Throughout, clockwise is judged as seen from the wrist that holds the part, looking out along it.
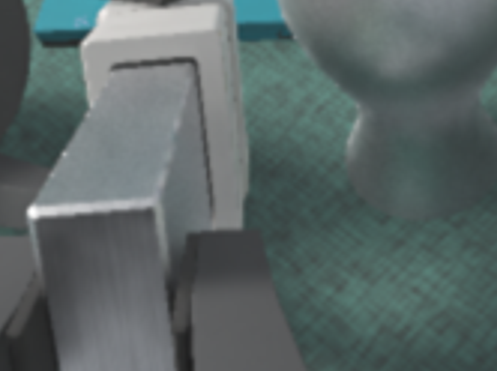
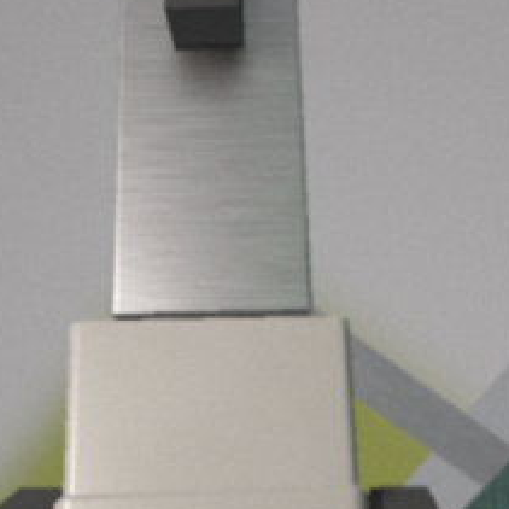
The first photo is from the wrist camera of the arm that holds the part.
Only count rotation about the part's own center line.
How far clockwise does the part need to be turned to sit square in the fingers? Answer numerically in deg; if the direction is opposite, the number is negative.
3.1
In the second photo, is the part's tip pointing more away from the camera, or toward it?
Toward
